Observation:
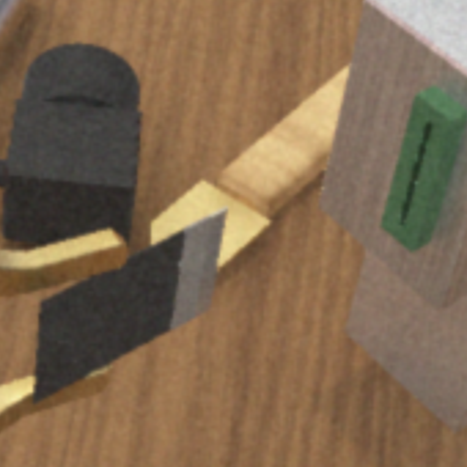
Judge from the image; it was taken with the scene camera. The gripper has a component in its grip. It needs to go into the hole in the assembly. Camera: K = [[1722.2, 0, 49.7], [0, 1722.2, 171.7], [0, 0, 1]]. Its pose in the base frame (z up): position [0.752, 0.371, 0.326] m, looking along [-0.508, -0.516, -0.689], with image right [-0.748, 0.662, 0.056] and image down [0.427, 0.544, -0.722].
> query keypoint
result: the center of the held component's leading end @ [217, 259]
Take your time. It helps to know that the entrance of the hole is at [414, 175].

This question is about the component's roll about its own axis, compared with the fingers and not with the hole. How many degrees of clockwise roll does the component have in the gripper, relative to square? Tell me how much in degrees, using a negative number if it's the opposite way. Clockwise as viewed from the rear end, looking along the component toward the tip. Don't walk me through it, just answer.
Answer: 0

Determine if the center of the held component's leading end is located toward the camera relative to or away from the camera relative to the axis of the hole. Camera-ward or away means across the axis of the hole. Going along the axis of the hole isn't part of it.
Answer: Away

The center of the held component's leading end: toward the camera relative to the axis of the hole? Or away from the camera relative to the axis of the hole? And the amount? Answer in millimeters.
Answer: Away, 2 mm

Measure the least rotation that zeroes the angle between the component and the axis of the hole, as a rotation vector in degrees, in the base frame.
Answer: [0, 0, 0]

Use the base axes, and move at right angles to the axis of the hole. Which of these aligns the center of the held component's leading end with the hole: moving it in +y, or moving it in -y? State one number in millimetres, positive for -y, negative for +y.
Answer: -4

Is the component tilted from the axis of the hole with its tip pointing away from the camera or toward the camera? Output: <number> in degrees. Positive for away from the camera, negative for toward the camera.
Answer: 0

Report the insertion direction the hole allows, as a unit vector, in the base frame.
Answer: [-1.00, 0.09, 0.00]

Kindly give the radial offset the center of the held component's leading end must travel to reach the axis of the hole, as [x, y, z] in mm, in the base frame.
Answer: [0.4, 4.1, -0.2]

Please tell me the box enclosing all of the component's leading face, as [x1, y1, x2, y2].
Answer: [207, 208, 227, 308]

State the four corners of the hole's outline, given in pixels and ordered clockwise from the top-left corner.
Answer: [426, 120], [431, 125], [402, 228], [397, 223]

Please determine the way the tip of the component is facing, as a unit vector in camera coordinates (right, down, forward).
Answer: [0.80, -0.38, 0.46]

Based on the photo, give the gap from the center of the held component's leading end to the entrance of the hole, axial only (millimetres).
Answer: 49 mm

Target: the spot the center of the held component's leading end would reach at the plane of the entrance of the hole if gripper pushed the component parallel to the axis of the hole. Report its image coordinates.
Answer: [399, 163]

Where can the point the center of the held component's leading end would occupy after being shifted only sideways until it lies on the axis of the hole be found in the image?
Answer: [231, 273]
